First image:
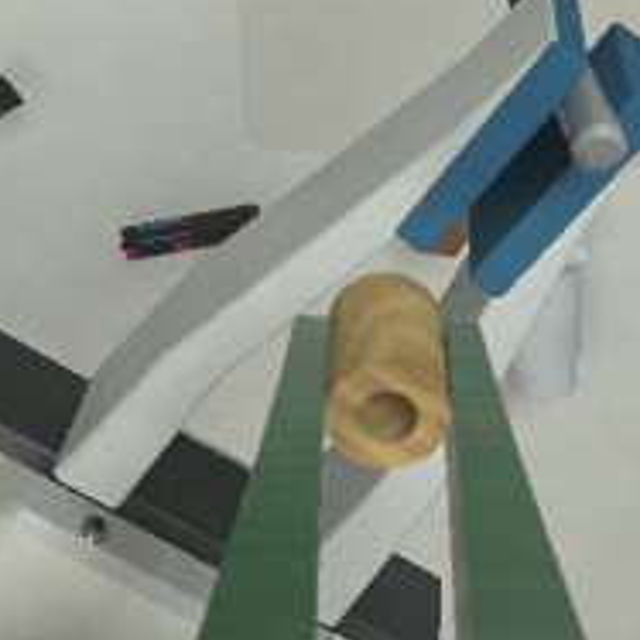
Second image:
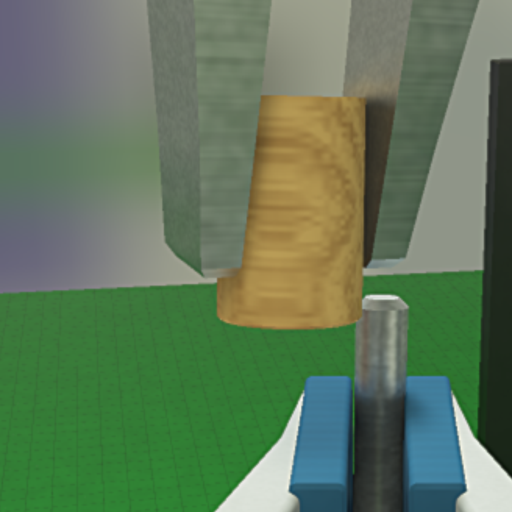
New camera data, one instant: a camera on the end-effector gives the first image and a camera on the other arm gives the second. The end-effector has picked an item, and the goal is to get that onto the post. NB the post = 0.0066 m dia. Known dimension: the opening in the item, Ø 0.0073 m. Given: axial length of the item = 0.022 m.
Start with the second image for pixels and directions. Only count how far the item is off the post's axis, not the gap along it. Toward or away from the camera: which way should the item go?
Away from the camera
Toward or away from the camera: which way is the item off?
Toward the camera
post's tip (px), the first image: (601, 152)
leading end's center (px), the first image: (384, 319)
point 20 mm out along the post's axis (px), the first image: (633, 225)
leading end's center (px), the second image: (289, 317)
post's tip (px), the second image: (382, 297)
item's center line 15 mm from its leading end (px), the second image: (290, 166)
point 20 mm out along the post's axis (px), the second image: (385, 136)
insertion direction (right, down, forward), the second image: [-0.02, 0.98, 0.21]
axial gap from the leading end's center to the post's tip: 2.8 mm
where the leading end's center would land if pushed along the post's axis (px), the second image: (289, 344)
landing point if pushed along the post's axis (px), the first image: (384, 308)
